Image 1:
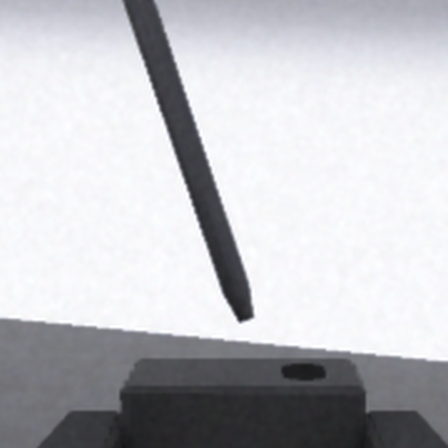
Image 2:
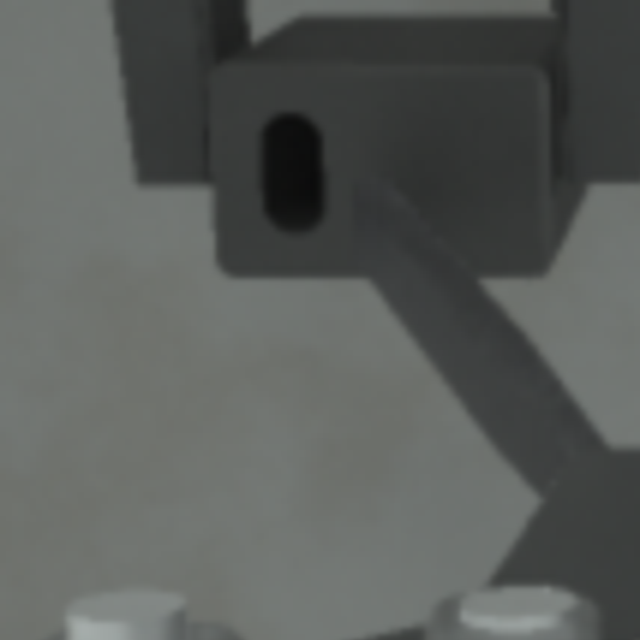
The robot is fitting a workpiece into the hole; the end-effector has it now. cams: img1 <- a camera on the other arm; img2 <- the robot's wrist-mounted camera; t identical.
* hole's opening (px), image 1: (303, 371)
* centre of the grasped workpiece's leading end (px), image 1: (246, 319)
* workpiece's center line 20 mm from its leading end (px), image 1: (194, 163)
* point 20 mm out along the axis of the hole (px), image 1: (305, 207)
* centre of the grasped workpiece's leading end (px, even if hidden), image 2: (366, 214)
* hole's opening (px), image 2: (292, 173)
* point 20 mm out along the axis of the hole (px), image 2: (248, 213)
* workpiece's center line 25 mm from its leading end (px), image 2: (425, 287)
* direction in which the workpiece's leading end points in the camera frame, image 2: [-0.33, -0.33, 0.89]
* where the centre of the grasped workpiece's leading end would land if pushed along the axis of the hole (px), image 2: (376, 202)
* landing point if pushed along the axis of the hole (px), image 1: (246, 367)
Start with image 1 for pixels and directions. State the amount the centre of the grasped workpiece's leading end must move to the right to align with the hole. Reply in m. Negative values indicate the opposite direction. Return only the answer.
0.007
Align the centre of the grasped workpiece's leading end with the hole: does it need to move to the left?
no
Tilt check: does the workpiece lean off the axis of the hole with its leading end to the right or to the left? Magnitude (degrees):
19 deg right
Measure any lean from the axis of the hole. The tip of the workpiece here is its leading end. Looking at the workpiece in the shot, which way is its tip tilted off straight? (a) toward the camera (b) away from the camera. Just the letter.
a
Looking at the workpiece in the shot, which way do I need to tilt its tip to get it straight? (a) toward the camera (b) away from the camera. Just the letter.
b
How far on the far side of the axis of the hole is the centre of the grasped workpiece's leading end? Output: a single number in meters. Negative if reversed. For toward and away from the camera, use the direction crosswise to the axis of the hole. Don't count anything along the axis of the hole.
0.002
